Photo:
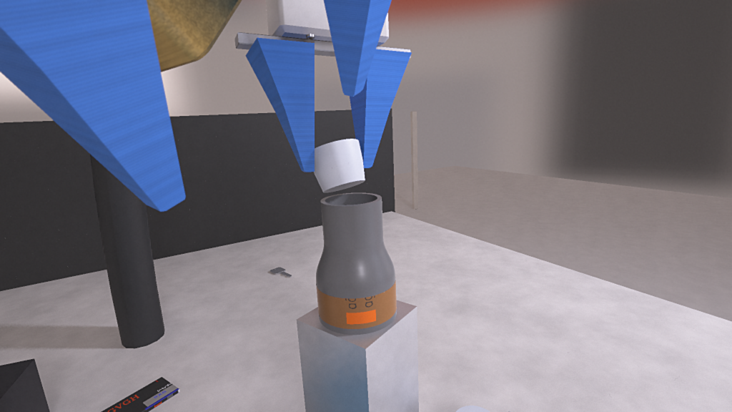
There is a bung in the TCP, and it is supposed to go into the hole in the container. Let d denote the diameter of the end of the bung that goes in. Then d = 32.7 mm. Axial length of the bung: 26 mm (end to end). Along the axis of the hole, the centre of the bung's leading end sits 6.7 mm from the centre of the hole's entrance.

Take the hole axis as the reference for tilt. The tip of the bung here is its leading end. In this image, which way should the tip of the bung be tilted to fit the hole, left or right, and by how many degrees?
Left, 12 degrees
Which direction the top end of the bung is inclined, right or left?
It is inclined to the left.
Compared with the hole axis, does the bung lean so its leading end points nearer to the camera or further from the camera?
Nearer
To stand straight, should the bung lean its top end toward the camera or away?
toward
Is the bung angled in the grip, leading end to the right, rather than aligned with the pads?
Yes
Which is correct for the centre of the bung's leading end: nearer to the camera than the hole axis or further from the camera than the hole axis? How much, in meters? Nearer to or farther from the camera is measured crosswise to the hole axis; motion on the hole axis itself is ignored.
Hard to tell from this view: somewhere between 0.0000 m and 0.0130 m further. I'd look again from closer, or from another side.
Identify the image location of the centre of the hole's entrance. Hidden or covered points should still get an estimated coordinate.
[351, 198]
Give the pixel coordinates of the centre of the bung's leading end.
[344, 186]
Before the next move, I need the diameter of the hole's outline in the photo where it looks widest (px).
52 px
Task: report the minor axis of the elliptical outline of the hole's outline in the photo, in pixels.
11 px
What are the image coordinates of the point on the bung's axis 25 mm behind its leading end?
[333, 150]
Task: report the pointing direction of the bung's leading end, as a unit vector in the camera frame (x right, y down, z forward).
[0.28, 0.96, -0.05]
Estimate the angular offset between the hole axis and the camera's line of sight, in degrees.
78 degrees
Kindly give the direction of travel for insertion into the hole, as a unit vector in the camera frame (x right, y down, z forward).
[0.05, 0.97, 0.23]
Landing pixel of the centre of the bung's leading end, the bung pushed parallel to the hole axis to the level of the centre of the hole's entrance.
[344, 196]
